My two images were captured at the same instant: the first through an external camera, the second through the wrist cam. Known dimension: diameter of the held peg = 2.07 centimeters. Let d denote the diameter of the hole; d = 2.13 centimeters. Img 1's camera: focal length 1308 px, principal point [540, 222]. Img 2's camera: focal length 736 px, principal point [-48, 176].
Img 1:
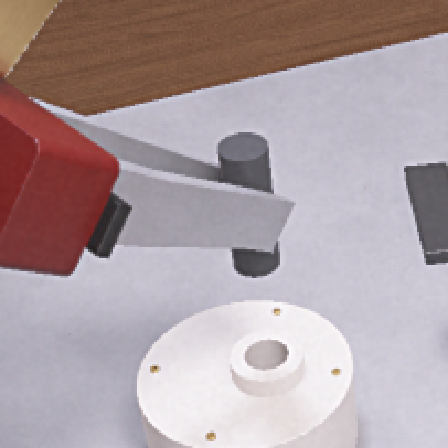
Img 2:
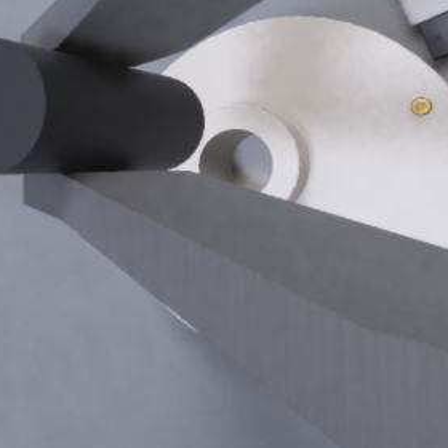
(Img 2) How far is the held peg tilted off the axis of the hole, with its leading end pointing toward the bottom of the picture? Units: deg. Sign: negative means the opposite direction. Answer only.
-0.1

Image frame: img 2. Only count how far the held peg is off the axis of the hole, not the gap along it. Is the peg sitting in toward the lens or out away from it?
in

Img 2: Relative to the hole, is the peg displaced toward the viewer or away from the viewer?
Toward the viewer
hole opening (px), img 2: [234, 165]
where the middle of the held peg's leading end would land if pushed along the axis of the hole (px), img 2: [252, 133]

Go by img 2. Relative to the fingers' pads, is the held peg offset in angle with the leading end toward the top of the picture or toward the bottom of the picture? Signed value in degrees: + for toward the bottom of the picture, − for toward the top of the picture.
-0.1
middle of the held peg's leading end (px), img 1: [256, 262]
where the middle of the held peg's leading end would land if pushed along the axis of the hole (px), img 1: [270, 369]
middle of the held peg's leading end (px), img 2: [157, 123]
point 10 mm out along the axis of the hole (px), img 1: [264, 339]
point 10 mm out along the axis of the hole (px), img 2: [222, 165]
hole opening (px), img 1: [266, 354]

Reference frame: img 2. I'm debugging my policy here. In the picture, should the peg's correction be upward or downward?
Downward

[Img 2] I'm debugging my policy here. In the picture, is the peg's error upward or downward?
Upward
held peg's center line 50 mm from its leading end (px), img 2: [31, 111]
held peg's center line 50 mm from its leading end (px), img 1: [245, 170]
